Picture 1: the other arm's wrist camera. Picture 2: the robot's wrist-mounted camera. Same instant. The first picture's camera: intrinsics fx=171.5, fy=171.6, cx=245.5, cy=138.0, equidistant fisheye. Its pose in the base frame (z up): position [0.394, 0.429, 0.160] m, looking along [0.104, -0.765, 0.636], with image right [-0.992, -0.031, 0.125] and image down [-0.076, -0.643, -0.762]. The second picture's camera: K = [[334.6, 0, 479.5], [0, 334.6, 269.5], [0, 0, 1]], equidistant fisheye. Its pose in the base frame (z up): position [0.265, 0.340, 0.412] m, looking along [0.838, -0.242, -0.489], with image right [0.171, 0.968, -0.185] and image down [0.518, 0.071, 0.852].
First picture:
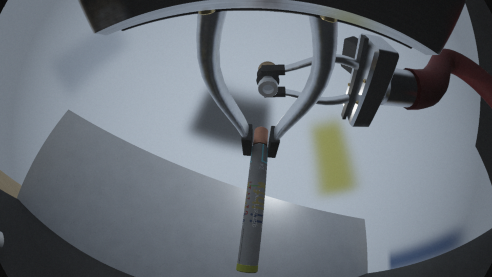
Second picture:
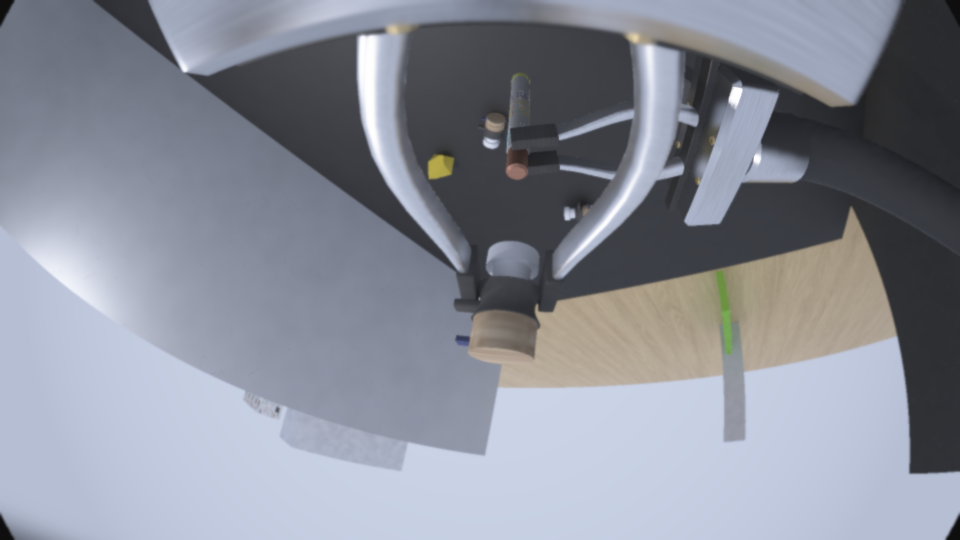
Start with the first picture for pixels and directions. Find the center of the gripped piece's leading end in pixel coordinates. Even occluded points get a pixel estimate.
(268, 89)
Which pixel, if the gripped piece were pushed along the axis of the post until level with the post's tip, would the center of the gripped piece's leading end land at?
(266, 129)
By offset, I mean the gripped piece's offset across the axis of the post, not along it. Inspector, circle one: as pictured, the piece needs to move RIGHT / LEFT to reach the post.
Left
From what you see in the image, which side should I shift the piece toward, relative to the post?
The left
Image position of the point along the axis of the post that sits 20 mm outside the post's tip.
(262, 114)
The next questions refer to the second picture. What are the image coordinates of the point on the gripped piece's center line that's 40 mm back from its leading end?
(503, 338)
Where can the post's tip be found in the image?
(516, 173)
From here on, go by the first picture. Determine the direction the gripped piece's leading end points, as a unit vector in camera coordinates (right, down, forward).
[-0.09, 0.78, -0.62]
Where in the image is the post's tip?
(261, 129)
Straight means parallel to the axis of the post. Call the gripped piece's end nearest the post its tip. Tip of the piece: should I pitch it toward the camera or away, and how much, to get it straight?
Away, 3°
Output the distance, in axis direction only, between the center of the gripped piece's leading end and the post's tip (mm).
60 mm
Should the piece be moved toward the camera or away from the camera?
away from the camera
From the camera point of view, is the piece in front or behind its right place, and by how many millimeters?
In front, 1 mm
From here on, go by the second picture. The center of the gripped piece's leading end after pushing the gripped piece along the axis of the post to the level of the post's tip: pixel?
(518, 167)
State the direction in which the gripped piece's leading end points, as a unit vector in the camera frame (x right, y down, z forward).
[0.15, -0.87, 0.47]
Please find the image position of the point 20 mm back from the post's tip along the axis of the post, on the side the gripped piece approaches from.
(515, 198)
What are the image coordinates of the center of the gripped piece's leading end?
(513, 255)
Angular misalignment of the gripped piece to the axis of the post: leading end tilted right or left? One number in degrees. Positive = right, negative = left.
3
